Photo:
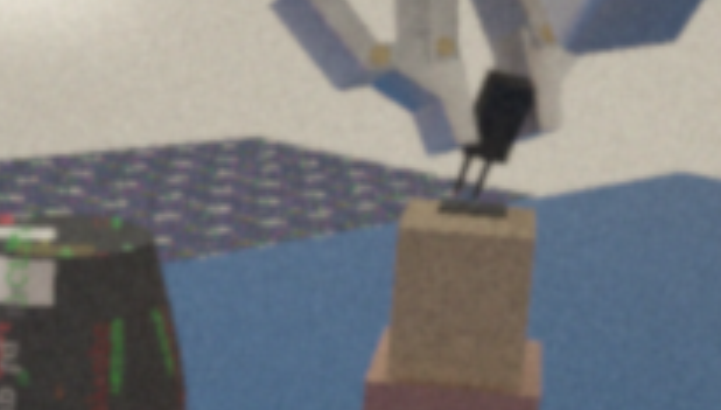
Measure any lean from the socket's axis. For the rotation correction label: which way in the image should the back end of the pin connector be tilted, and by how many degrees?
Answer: Left, 16°
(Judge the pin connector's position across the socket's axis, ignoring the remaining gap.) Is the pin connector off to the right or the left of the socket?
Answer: It's off to the left.
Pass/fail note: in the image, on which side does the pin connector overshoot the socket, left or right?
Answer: Left
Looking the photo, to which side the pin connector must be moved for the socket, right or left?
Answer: Right
